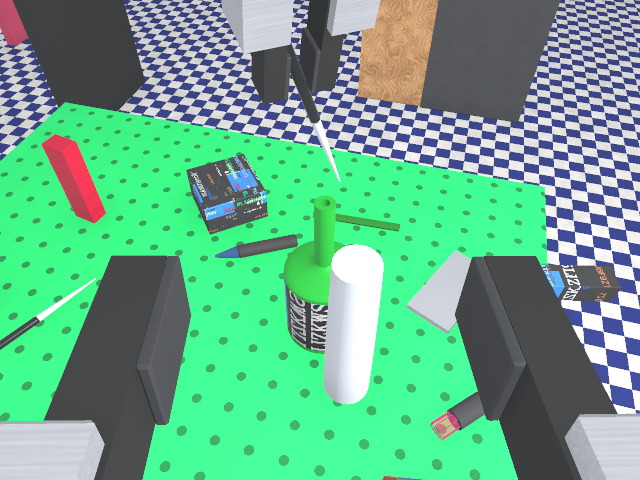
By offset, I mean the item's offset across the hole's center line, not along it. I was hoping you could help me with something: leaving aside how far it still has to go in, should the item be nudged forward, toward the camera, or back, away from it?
forward

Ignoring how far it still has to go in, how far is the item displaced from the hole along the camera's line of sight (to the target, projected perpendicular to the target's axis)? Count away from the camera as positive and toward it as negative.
+19.4 mm

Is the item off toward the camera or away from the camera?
away from the camera

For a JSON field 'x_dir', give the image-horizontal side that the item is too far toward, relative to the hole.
right

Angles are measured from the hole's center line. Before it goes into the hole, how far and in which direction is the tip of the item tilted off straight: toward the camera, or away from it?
9° away from the camera

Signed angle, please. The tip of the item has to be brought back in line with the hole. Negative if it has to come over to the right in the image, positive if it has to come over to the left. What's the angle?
17°

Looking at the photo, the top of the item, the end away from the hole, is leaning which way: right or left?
left
